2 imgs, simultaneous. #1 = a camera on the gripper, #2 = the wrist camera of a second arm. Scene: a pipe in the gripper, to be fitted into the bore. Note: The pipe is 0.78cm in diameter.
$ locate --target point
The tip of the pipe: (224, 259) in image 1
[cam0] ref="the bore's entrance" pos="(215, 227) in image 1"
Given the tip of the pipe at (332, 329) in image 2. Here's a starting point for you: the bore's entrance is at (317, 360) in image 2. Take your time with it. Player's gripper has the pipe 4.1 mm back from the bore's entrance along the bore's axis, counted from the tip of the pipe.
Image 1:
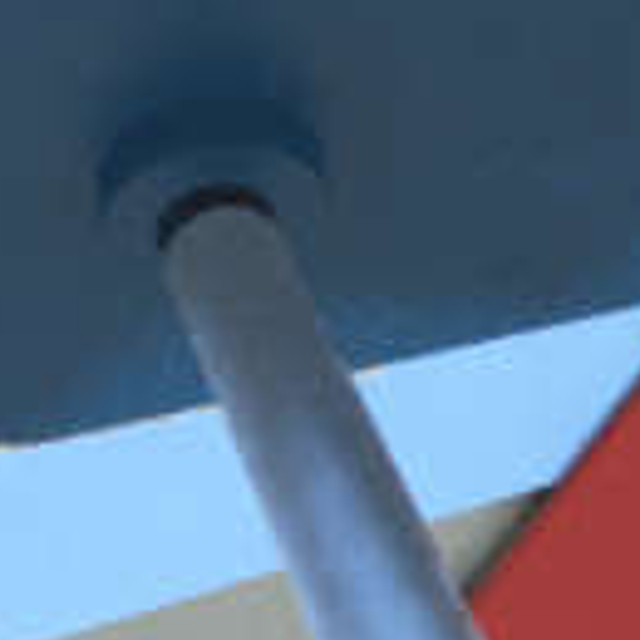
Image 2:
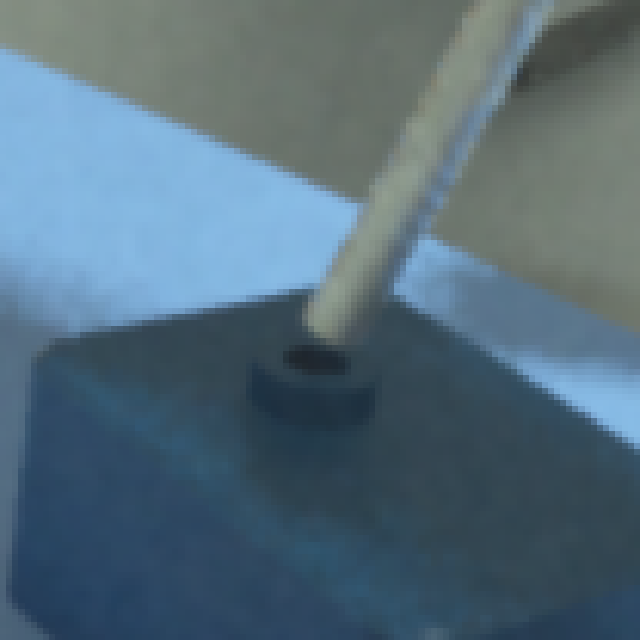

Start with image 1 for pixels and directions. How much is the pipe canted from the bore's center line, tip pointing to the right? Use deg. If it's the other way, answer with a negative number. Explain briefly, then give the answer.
Tip at (224, 259)
30 mm back along its center line: (337, 510)
If it were straight, that would be at (274, 634)
The difference has a component of 77.0 px to the right
At about 18.09 px/mm, that's 77.0 / 18.09 = 4.3 mm
Its rear end leans asin(4.3 / 30) = 8° that way, so its tip points to the left
=> -8

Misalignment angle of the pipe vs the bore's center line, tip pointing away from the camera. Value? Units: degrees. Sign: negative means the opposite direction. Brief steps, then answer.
If it were straight, the pipe would be seen about 48° from end-on
It's seen about 31° from end-on
Its rear end leans 48 - 31 = 17° nearer to the camera, so its tip points further from the camera
=> 17

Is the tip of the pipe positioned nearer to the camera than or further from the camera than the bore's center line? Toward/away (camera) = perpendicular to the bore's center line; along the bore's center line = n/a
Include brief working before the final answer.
Image 1: tip at (224, 259), bore at (215, 227)
Image 2: tip at (332, 329), bore at (317, 360)
Let g be the gap along the axis, d the offset away from image 1's camera, and s the offset to the right in image 1
s ≈ 0.3 mm
In image 1 it looks 2.2 mm out along the axis: 0.73 g + 0.68 d = 2.2
In image 2 it looks 3.9 mm out along the axis: 0.9 g - 0.24 d - 0.35 s = 3.9
Solving: g = 4.1 mm, d = -1.2 mm
=> nearer

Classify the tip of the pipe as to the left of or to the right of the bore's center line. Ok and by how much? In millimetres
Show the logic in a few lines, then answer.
Tip at (224, 259), bore at (215, 227)
Gap along the axis ≈ 4.1 mm
Pushed straight in, it lands at (218, 215)
Its miss has a component of 4.2 px to the right
Scale that way ≈ 15.33 px/mm
Offset = 4.2 / 15.33 = 0.3 mm
=> 0.3 mm right
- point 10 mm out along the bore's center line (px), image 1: (230, 339)
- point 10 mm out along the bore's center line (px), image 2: (329, 283)
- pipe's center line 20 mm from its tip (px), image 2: (413, 185)
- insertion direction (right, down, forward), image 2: [-0.05, 0.88, 0.48]
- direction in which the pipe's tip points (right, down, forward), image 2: [-0.38, 0.80, 0.46]
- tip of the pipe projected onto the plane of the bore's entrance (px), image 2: (327, 360)
